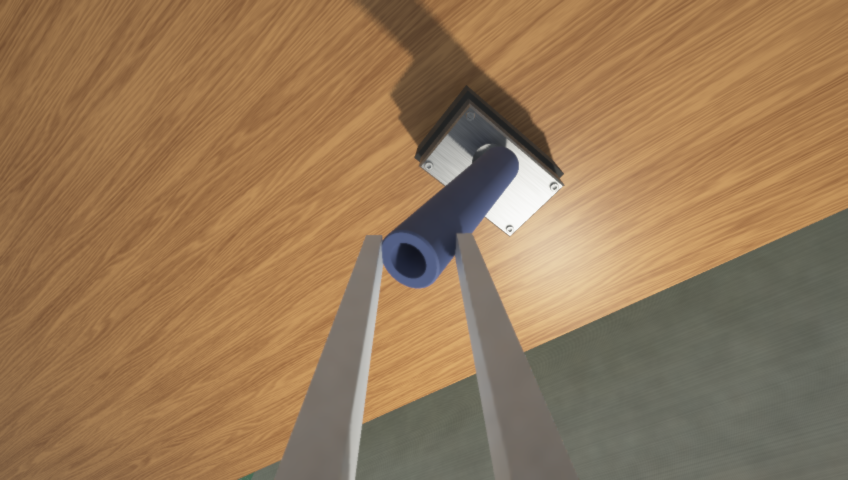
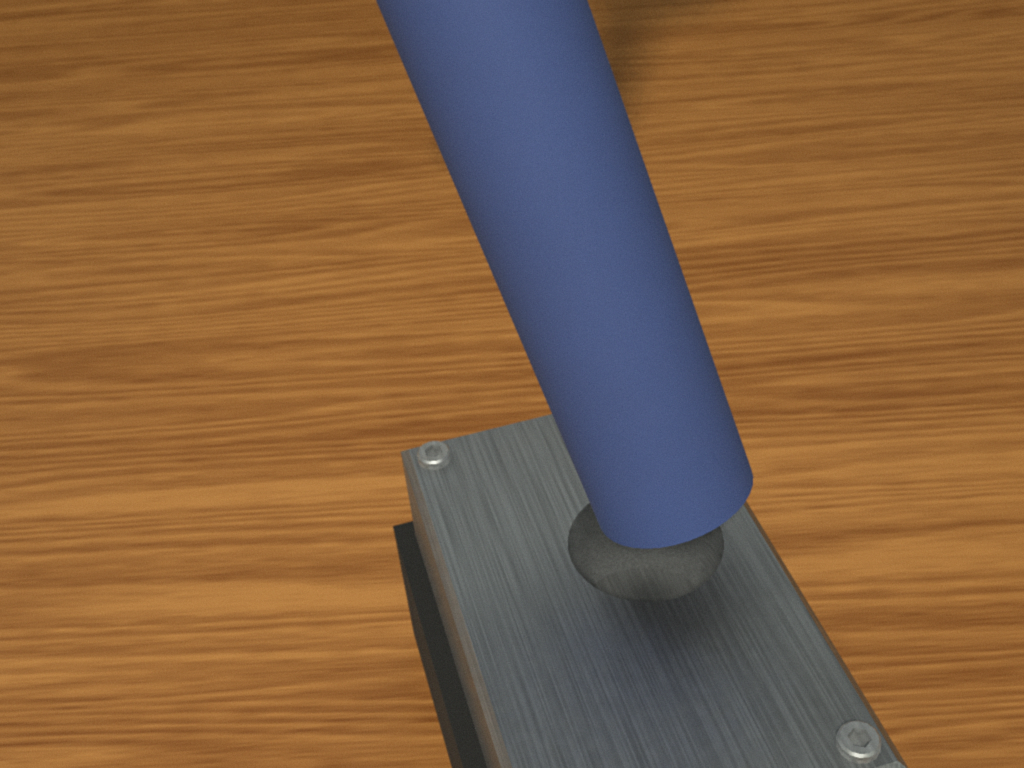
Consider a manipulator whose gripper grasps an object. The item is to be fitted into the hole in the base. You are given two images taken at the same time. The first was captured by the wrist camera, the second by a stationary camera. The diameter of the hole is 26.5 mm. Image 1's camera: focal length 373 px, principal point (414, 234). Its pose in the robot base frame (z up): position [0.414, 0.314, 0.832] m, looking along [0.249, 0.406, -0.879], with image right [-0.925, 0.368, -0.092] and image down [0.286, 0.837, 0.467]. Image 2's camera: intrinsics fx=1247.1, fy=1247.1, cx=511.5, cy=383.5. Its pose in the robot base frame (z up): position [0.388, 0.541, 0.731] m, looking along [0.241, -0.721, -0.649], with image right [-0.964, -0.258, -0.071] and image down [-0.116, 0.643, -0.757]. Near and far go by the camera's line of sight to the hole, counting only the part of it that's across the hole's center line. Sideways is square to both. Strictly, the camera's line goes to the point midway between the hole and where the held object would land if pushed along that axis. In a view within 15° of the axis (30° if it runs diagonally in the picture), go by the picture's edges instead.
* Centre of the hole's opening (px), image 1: (490, 162)
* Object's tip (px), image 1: (499, 165)
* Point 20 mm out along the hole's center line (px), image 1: (493, 171)
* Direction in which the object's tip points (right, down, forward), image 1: [0.45, -0.42, 0.79]
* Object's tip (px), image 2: (674, 496)
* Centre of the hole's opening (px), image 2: (645, 541)
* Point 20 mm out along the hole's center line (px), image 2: (645, 456)
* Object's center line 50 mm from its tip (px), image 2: (569, 225)
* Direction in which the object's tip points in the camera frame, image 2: [0.36, 0.83, 0.43]
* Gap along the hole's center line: 12.2 mm
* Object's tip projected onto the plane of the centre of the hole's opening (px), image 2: (673, 546)
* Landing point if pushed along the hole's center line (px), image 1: (497, 160)
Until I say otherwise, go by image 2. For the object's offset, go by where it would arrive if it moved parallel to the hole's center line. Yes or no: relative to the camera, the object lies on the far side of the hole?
No
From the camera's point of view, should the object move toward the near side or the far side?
Toward the far side.
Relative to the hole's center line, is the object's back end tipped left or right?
Left
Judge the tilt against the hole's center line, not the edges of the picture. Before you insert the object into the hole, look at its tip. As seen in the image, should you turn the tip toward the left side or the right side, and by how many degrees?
The left side, 18 degrees
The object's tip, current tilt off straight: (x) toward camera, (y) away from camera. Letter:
x
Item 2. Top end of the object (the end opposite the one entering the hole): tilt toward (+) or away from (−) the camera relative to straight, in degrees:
-11°
